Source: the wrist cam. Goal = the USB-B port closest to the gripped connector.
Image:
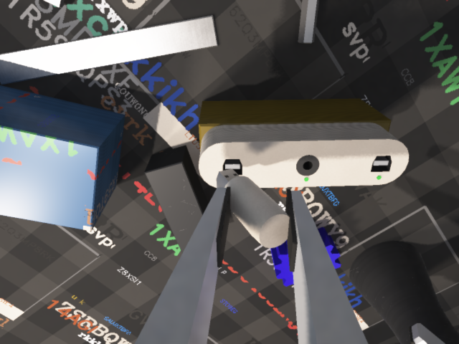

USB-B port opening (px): [232, 167]
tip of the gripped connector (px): [225, 178]
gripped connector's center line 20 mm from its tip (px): [247, 201]
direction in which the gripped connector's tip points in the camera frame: [-0.40, -0.39, 0.83]
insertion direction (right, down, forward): [-0.04, -0.47, 0.88]
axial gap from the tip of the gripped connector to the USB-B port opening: 12.0 mm
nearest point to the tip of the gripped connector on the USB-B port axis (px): [233, 180]
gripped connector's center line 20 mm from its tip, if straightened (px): [226, 205]
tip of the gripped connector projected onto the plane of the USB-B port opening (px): [224, 164]
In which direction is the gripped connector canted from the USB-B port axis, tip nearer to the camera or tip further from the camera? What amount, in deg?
1.3° further
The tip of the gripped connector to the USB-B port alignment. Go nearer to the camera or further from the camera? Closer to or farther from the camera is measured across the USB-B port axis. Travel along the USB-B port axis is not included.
further
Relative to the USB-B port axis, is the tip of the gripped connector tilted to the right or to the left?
left
